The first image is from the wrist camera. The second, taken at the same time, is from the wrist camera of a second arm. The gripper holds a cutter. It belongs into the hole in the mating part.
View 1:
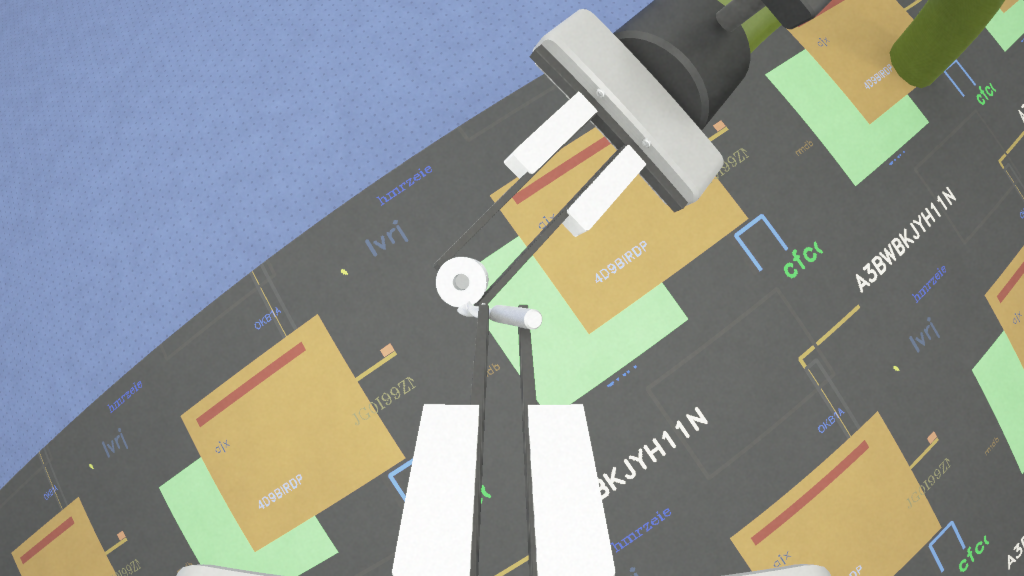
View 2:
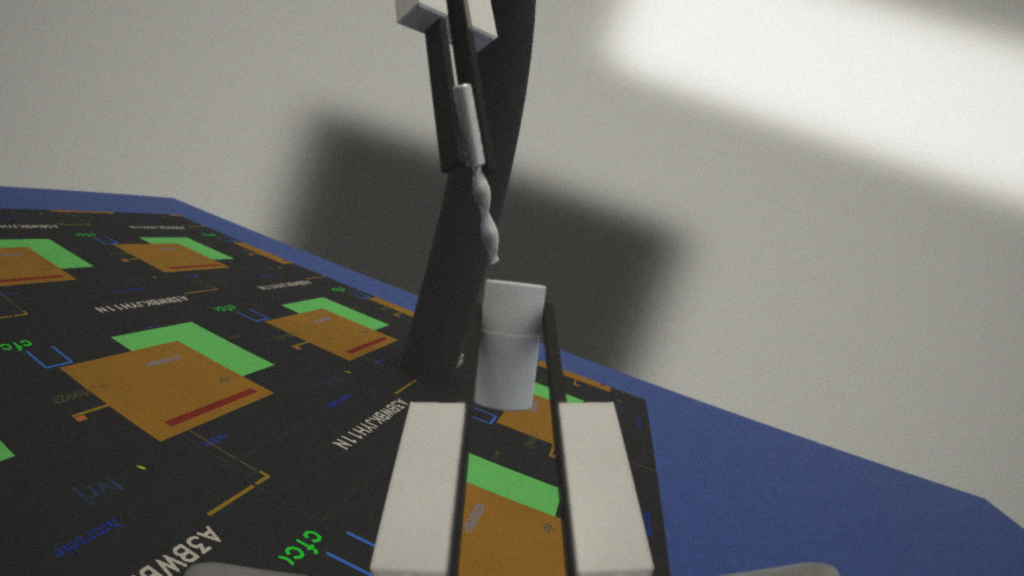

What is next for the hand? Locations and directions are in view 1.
Swing the cutter's back end 24 degrees left, pivoting on its leading end. Move the cutter 1.6 mm left and 9.9 mm up in the image. Then guide it straight in.
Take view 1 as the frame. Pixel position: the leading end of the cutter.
(464, 307)
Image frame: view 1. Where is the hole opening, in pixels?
(460, 282)
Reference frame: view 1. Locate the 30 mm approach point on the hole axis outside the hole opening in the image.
(454, 284)
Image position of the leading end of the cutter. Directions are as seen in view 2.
(494, 261)
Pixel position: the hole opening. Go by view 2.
(515, 282)
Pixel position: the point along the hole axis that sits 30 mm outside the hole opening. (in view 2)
(525, 194)
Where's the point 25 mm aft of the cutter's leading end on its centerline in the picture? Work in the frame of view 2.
(481, 191)
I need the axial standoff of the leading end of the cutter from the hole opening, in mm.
6.5 mm
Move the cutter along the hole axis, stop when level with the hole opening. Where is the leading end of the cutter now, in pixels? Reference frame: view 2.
(492, 279)
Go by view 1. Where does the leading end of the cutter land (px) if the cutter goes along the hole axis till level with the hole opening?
(465, 306)
